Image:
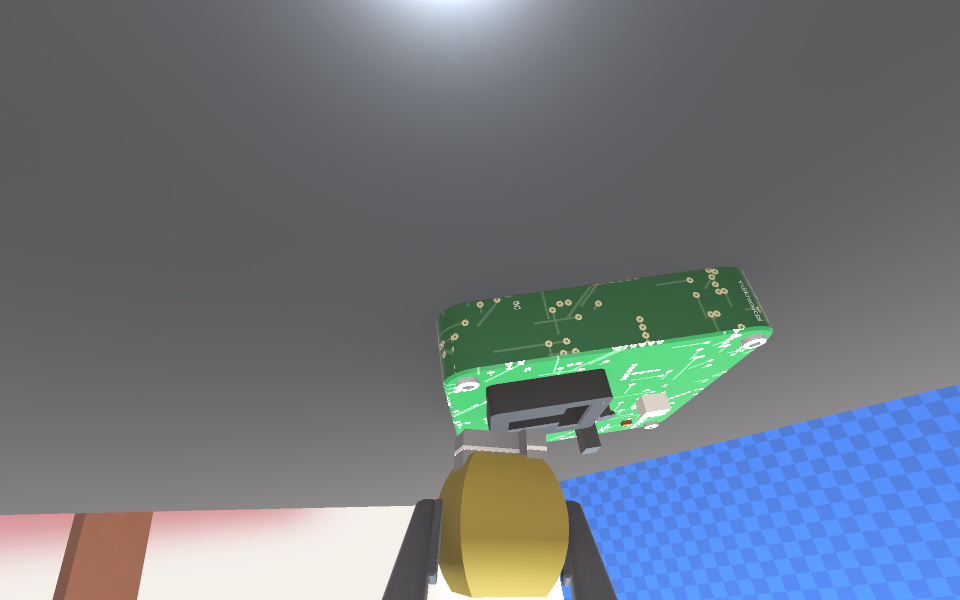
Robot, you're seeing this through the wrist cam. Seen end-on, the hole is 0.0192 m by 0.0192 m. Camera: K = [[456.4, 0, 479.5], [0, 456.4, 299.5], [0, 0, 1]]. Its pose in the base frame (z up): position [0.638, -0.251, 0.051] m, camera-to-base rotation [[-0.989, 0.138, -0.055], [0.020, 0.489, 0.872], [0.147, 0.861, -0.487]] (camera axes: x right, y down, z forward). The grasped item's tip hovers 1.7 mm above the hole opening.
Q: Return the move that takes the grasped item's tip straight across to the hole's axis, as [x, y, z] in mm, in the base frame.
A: [-13.4, 1.5, 0.0]
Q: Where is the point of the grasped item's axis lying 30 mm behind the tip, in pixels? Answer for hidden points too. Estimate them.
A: (496, 577)
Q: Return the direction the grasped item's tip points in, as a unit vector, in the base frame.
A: [-0.16, 0.00, -0.99]
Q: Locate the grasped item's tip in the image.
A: (495, 435)
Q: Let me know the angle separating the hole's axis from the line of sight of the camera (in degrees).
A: 77°
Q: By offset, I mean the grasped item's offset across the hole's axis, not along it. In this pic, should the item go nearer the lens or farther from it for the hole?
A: Farther
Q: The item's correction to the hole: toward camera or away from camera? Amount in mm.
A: Away from camera, 2.9 mm.
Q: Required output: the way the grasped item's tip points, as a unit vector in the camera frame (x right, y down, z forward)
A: [0.01, -0.87, 0.49]
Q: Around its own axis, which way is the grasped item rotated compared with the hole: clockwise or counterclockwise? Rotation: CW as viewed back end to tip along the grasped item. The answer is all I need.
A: Clockwise
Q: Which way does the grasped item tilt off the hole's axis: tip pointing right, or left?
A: Right
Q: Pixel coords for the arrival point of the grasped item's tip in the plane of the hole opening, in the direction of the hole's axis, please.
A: (494, 428)
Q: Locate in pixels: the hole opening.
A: (546, 421)
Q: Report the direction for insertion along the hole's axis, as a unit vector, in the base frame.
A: [0.00, 0.00, -1.00]
